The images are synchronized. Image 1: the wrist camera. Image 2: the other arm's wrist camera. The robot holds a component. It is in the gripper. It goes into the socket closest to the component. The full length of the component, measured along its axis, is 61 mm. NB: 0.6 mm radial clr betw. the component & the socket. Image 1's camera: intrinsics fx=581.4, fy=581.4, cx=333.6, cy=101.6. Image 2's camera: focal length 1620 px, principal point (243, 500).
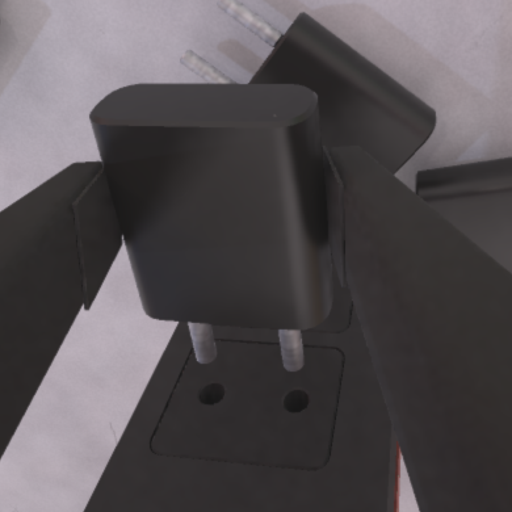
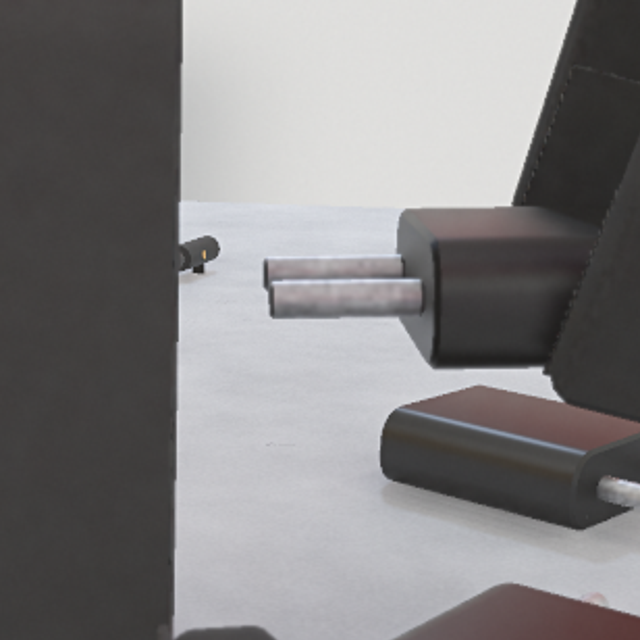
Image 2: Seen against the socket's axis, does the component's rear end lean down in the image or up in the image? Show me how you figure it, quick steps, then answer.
Leading end at (266, 286)
30 mm back along its center line: (515, 282)
If it were straight, that would be at (515, 292)
The difference has a component of 9.5 px up in the image
At about 8.43 px/mm, that's 9.5 / 8.43 = 1.1 mm
Its rear end leans asin(1.1 / 30) = 2° that way, so its leading end points down in the image
Answer: up
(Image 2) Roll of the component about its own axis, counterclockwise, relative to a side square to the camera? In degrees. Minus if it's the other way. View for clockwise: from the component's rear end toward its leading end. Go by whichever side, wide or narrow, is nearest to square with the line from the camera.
+9
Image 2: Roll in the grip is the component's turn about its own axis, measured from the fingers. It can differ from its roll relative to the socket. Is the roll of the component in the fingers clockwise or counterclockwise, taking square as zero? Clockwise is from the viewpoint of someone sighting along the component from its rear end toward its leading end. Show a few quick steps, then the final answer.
Across its leading end, its midline runs from (265, 269) to (266, 304)
Square in the fingers, that would run from (266, 270) to (265, 302)
So it's rolled about 16° clockwise
Answer: clockwise
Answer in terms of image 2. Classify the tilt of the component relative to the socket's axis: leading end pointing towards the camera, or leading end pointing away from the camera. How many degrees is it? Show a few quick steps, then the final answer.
If it were straight, the component would be seen about 92° from end-on
It's seen about 92° from end-on
Its rear end leans 92 - 92 = 0°
Answer: 0°
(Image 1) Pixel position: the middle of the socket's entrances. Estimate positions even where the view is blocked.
(253, 396)
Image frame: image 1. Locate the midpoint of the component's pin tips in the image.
(250, 360)
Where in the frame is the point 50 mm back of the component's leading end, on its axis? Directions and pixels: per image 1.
(213, 158)
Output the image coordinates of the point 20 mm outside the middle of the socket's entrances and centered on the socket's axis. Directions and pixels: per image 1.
(242, 327)
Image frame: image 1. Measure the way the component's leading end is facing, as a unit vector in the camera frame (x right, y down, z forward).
[0.06, 0.89, 0.44]
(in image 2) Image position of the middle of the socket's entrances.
(176, 284)
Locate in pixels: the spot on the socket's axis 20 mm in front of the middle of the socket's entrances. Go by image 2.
(342, 288)
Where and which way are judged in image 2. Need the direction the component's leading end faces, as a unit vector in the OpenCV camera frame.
[-1.00, 0.02, -0.02]
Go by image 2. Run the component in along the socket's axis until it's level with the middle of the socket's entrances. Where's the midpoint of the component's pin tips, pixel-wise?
(176, 284)
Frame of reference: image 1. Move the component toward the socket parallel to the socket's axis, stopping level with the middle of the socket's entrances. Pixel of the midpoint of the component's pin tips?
(255, 396)
